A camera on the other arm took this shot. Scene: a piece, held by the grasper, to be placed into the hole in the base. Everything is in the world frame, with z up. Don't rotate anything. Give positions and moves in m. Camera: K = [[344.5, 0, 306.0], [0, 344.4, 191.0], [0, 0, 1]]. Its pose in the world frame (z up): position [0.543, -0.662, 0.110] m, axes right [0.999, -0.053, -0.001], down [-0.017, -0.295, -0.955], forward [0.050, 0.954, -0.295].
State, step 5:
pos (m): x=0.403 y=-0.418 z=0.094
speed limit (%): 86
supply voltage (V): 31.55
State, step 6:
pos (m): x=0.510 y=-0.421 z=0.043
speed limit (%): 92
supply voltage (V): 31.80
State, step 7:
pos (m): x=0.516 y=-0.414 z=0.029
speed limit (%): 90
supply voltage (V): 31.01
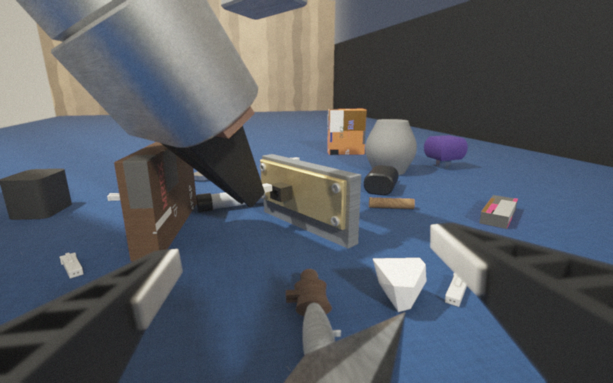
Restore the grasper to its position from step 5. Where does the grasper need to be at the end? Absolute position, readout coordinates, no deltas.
x=0.403 y=-0.418 z=0.094
